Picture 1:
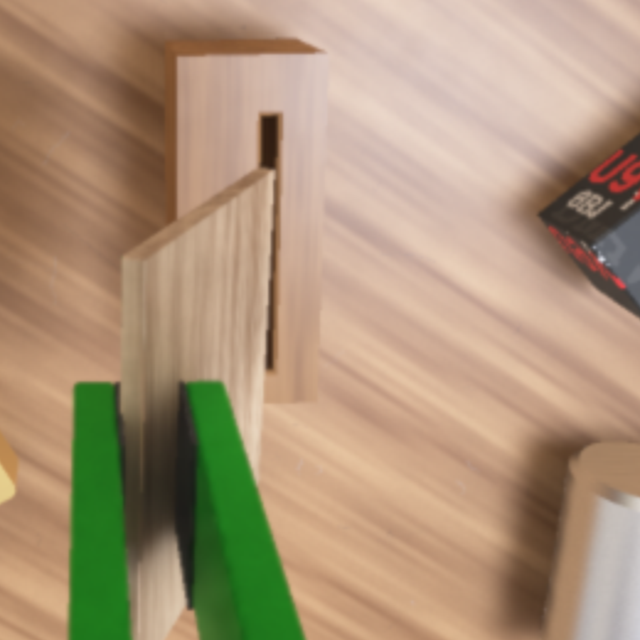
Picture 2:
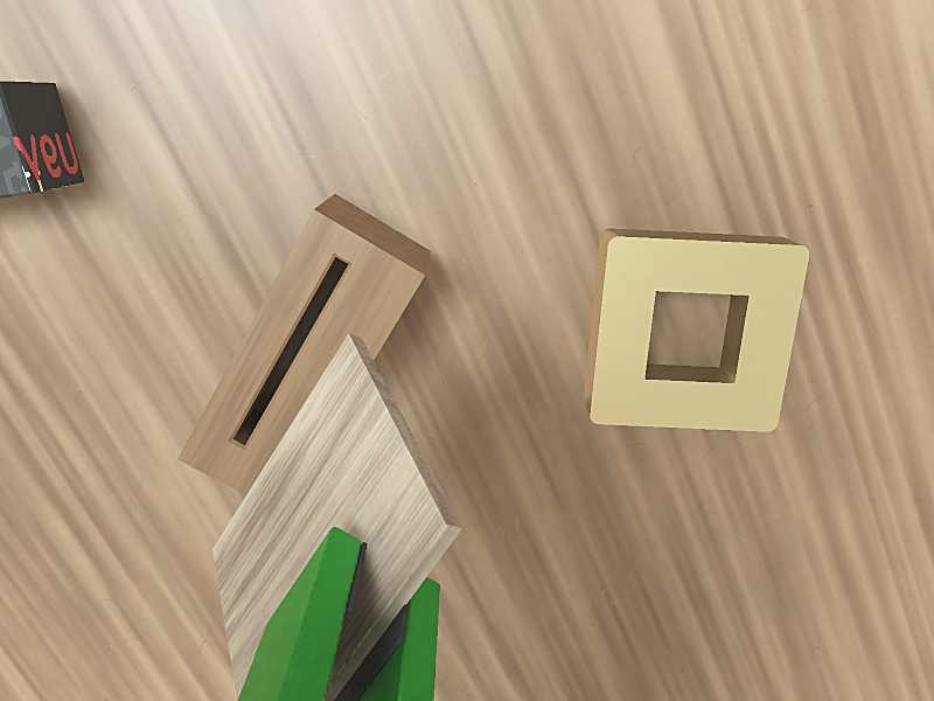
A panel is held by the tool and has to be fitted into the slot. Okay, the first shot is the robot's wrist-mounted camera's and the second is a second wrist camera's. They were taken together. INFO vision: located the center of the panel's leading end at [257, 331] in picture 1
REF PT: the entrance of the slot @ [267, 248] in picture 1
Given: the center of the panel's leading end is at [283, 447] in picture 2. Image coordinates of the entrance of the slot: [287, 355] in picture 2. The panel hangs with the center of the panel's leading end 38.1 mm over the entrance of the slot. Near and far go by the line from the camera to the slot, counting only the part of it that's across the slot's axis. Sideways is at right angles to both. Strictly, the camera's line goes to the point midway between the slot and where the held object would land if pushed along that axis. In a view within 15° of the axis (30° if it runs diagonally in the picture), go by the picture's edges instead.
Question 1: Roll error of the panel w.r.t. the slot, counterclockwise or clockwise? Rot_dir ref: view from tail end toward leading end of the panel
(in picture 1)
Clockwise
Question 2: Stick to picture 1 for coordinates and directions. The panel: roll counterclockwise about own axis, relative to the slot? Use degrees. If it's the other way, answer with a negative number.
-2
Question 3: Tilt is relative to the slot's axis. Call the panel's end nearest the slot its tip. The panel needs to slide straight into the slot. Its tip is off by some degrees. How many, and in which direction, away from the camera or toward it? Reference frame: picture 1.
14 degrees, away from the camera.
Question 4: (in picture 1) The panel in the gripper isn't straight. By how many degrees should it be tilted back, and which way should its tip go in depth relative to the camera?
14°, tip toward the camera
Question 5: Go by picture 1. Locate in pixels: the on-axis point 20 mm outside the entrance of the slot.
[290, 285]
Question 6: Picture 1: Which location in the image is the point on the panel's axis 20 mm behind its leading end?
[212, 385]
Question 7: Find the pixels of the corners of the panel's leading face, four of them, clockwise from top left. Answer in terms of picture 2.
[348, 332], [361, 337], [225, 551], [212, 548]
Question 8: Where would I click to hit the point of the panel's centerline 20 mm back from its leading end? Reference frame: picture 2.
[308, 527]
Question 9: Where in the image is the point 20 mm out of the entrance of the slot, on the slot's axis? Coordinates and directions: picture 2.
[265, 388]
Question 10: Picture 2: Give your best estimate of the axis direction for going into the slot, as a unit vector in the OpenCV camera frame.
[0.00, -0.31, 0.95]
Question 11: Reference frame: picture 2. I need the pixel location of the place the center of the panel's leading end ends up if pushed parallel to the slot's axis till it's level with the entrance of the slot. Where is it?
[322, 372]
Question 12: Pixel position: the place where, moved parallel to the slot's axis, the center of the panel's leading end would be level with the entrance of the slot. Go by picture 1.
[222, 252]
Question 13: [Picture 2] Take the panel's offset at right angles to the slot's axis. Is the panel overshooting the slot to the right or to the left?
right
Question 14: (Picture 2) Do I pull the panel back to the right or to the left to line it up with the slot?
left
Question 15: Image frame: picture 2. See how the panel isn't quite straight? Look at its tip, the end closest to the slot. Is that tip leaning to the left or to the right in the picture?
Left
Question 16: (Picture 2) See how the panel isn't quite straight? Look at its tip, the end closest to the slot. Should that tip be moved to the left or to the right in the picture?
Right
